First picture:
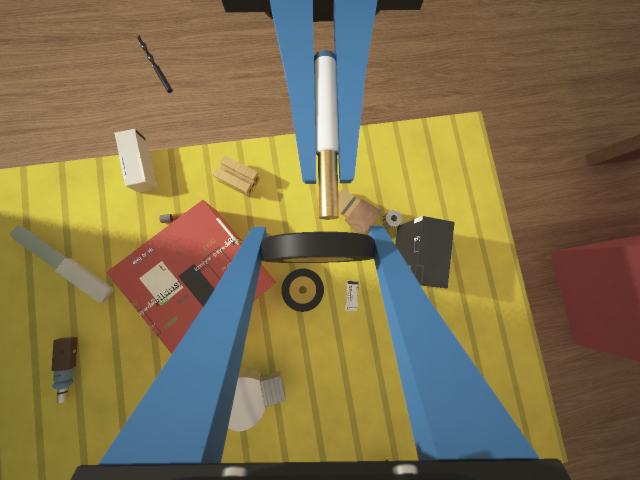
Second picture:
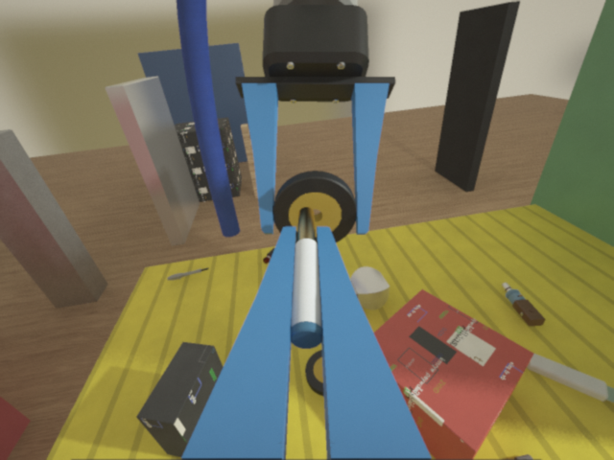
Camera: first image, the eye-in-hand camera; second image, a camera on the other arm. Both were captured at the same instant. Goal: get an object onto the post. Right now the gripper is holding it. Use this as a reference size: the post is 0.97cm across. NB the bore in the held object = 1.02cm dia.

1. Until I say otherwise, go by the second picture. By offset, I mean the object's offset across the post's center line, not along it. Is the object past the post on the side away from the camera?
Yes
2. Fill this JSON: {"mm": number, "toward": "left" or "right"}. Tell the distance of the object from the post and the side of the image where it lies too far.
{"mm": 5.4, "toward": "right"}
